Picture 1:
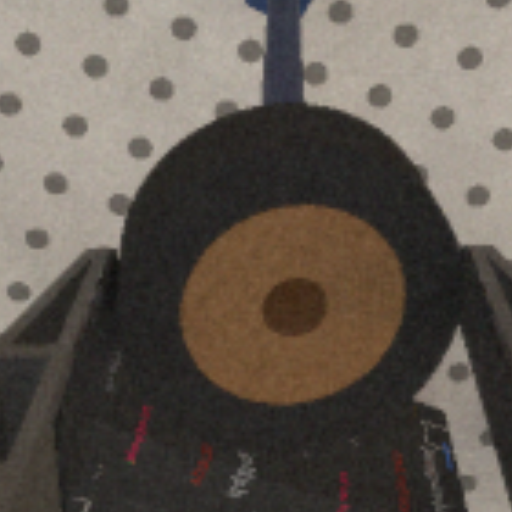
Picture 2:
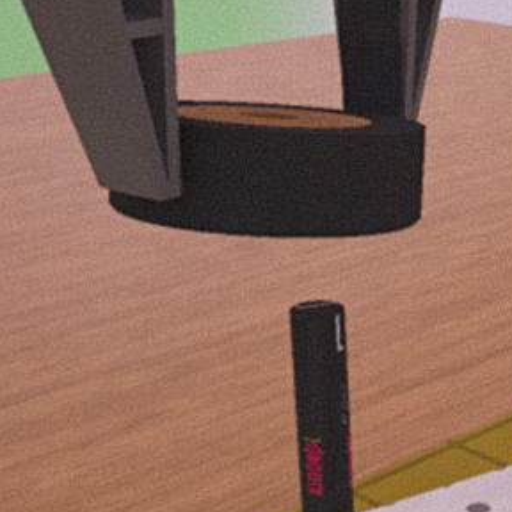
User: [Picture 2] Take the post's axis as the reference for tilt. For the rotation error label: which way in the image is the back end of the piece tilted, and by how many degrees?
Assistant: Right, 5°

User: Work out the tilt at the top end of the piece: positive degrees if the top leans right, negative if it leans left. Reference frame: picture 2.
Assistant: +5°

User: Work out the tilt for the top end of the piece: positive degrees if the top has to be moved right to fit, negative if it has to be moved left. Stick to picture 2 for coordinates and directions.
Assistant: -5°

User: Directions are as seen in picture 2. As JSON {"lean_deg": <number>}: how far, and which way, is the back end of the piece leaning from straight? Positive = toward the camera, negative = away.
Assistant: {"lean_deg": -7}

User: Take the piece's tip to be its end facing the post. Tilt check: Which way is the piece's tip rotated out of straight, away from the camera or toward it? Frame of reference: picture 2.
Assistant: The tip is rotated 7° toward the camera.

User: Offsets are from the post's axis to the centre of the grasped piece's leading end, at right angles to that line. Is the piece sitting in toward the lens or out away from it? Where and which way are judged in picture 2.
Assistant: out

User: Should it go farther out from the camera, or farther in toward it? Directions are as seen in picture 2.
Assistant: Farther in toward the camera, 6.3 mm.

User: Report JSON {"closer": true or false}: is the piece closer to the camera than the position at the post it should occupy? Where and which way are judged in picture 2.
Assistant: {"closer": false}

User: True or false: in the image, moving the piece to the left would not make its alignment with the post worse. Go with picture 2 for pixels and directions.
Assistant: False
